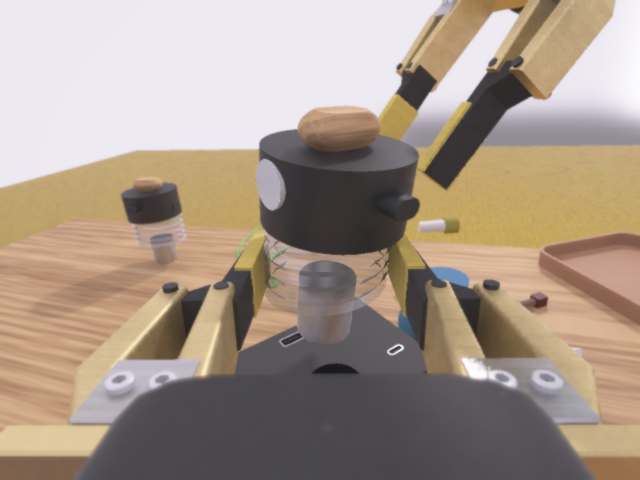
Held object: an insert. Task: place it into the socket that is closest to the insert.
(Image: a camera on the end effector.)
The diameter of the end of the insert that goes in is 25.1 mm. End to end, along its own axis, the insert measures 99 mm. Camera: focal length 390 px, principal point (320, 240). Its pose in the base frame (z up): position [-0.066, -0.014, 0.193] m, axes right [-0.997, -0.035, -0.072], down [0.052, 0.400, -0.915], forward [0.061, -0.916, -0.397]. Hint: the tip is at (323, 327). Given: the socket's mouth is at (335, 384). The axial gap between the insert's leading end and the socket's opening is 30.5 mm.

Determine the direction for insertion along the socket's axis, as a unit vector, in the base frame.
[0.05, -0.07, -1.00]
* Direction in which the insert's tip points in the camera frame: [-0.06, 0.88, 0.47]
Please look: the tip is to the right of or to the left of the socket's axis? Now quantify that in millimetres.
Left, 5.5 mm
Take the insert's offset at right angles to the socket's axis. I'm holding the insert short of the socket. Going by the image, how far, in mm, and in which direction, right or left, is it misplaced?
5.5 mm, left
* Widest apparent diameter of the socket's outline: 58 px
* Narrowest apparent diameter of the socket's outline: 46 px
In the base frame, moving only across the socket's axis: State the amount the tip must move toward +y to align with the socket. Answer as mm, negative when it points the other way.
6.5
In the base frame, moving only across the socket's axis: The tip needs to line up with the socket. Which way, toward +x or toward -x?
-x
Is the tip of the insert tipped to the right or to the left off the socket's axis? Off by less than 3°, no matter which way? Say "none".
Left
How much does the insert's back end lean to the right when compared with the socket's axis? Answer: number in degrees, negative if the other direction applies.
5
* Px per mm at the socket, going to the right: 2.0
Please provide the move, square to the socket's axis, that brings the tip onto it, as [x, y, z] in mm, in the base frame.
[-5.6, 6.5, -0.8]
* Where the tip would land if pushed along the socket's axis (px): (324, 374)
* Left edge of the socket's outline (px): (306, 384)
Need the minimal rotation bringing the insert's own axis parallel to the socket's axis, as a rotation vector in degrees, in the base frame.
[0, 5, 0]
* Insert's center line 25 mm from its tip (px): (327, 283)
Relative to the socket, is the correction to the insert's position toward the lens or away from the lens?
Toward the lens
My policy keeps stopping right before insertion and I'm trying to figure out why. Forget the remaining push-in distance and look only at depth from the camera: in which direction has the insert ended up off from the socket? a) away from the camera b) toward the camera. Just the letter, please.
a
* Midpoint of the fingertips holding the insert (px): (329, 254)
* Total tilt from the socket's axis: 5°
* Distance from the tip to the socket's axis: 8.6 mm
